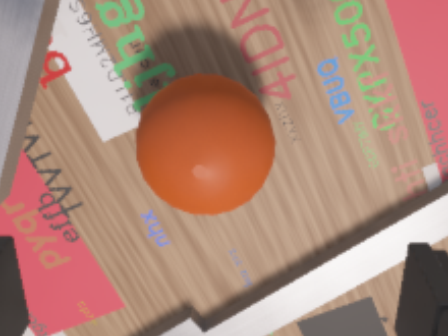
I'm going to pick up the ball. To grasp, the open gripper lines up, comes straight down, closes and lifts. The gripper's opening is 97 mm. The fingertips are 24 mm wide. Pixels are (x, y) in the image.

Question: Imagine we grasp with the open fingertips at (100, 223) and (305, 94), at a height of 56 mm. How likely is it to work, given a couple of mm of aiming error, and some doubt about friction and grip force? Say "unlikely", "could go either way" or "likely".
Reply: unlikely
